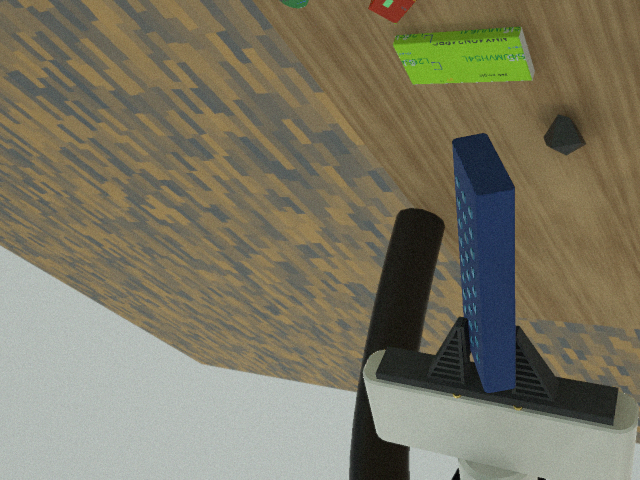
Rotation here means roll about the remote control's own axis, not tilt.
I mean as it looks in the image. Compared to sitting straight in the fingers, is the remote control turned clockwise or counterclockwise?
counterclockwise

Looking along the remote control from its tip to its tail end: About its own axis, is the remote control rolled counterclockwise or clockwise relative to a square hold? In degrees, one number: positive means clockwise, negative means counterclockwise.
-28

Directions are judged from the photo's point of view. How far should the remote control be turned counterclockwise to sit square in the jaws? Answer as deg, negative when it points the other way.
-28

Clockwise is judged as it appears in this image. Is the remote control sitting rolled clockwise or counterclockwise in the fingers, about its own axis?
counterclockwise
